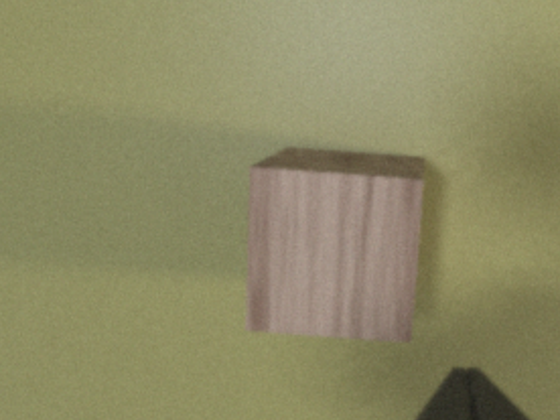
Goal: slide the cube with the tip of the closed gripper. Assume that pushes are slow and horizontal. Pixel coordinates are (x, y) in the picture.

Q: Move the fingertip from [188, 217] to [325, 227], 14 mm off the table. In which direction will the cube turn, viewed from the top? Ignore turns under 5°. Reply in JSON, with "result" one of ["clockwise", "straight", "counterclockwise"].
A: {"result": "straight"}
